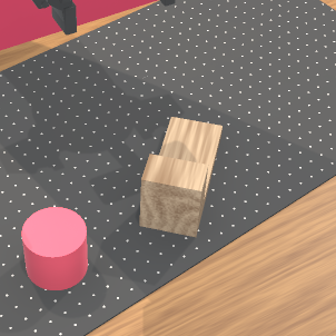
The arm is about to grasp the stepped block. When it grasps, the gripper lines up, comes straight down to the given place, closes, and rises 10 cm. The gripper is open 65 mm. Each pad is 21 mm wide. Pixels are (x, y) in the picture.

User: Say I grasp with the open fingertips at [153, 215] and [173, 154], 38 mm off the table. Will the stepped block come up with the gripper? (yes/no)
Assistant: yes
